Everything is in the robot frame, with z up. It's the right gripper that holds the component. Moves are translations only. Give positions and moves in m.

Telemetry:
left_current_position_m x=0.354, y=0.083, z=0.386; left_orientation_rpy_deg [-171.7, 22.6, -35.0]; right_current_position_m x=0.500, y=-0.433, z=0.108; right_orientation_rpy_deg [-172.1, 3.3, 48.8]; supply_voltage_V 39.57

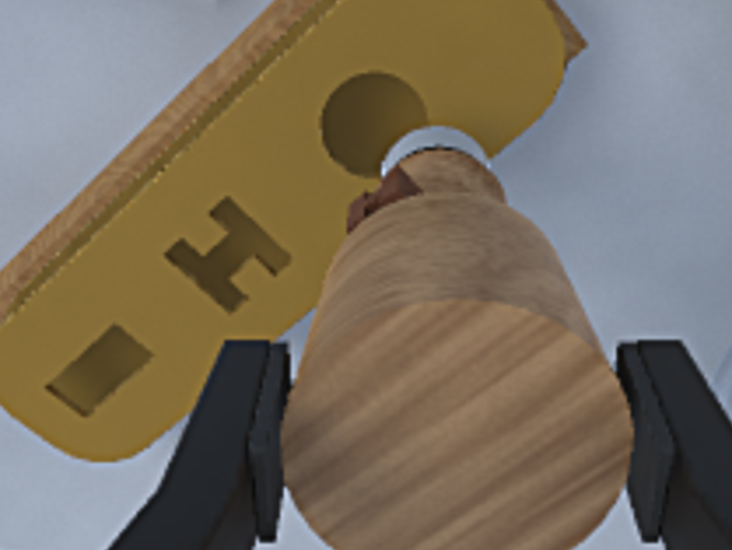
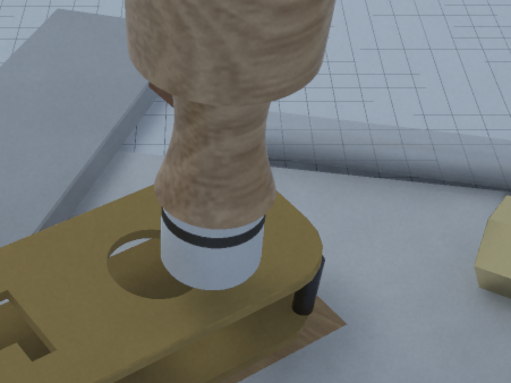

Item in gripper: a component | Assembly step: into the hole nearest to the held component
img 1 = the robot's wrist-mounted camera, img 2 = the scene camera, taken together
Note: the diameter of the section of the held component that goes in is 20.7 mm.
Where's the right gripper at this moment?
x=0.500, y=-0.433, z=0.108
